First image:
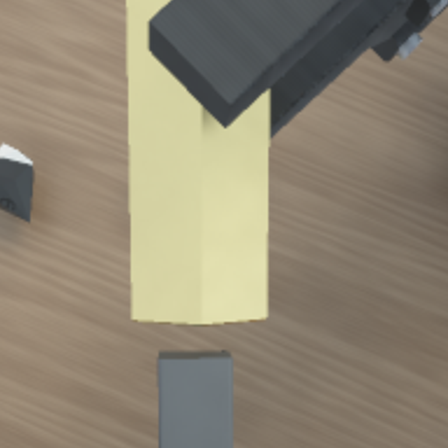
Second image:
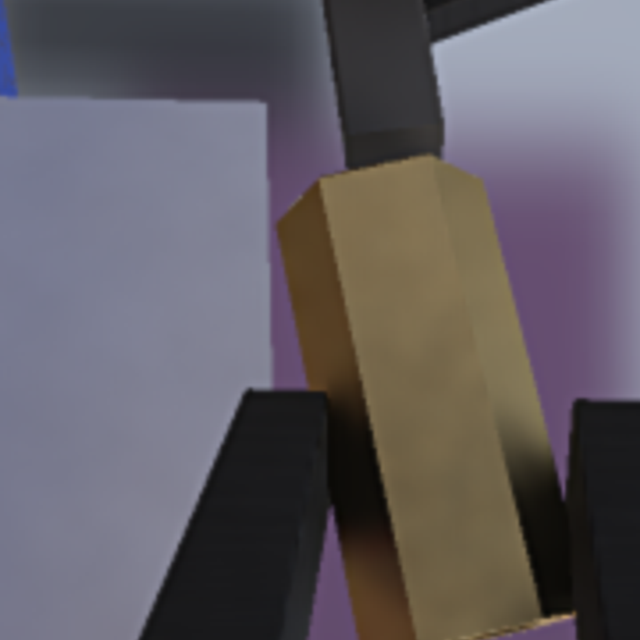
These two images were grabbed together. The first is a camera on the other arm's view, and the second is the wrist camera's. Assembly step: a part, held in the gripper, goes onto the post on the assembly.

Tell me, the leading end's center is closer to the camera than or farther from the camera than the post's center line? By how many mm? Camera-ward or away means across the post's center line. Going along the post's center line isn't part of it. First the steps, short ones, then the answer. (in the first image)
The first image: leading end at x=197, y=316, post at x=194, y=354
The second image: leading end at x=378, y=198, post at x=394, y=149
Let g be the gap along the axis, d the offset away from the first image's camera, and s the offset to the right in the first image
s ≈ 0.4 mm
In the first image it looks 5.1 mm out along the axis: 0.99 g + 0.11 d = 5.1
In the second image it looks -2.1 mm across the axis (right is positive): -1.0 d + 0.08 s = -2.1
Solving: g = 4.9 mm, d = 2.1 mm
=> 2.1 mm farther
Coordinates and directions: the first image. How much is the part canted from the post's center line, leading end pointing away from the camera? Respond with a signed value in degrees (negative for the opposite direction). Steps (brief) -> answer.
If it were straight, the part would be seen about 86° from end-on
It's seen about 82° from end-on
Its rear end leans 86 - 82 = 4° closer to the camera, so its leading end points farther from the camera
=> 4
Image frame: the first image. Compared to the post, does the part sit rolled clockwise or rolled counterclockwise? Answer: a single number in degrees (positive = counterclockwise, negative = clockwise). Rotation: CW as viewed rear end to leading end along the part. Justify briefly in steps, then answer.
Across its leading end, its midline runs from x=132, y=317 to x=261, y=315
Matched to the post, that would run from x=132, y=316 to x=261, y=316
So it's rolled about 2° counterclockwise
=> 2
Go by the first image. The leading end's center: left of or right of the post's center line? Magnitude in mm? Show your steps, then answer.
Leading end at x=197, y=316, post at x=194, y=354
Gap along the axis ≈ 4.9 mm
Pushed straight on, it lands at x=197, y=352
Its miss has a component of 2.8 px right
Scale that way ≈ 7.56 px/mm
Offset = 2.8 / 7.56 = 0.4 mm
=> 0.4 mm right
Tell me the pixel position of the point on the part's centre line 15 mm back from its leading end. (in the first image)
x=196, y=201
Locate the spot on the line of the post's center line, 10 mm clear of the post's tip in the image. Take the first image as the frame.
x=194, y=277
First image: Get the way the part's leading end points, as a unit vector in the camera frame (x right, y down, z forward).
[0.00, 0.98, 0.20]
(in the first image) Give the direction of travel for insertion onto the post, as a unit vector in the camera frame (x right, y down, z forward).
[0.01, 0.99, 0.13]
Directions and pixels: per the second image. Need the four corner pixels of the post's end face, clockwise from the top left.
x=342, y=135, x=445, y=122, x=442, y=162, x=346, y=175
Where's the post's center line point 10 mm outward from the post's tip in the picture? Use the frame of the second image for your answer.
x=410, y=247
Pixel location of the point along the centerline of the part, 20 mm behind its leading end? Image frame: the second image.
x=425, y=403
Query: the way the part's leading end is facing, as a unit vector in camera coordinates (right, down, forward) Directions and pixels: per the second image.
[-0.23, -0.92, 0.31]
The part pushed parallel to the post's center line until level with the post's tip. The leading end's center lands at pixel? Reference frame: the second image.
x=371, y=150
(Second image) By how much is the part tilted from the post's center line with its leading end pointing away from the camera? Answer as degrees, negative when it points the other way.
0
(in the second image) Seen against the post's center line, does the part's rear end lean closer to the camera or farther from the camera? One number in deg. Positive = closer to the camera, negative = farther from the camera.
0
